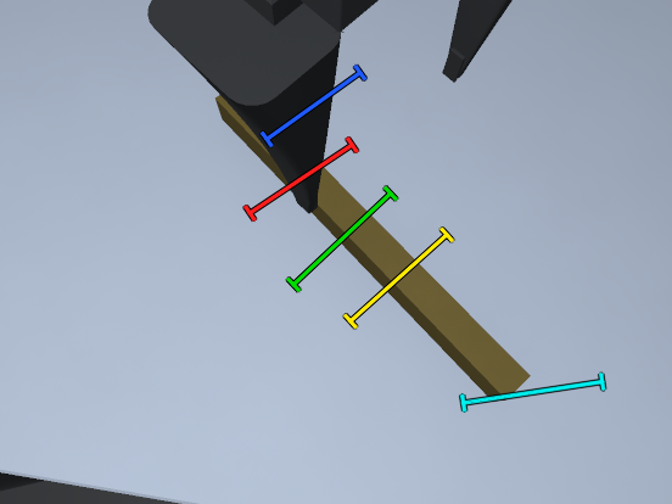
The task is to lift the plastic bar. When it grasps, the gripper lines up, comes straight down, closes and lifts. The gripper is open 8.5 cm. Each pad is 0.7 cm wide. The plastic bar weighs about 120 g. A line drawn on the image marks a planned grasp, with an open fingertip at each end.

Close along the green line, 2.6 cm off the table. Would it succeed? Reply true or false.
false
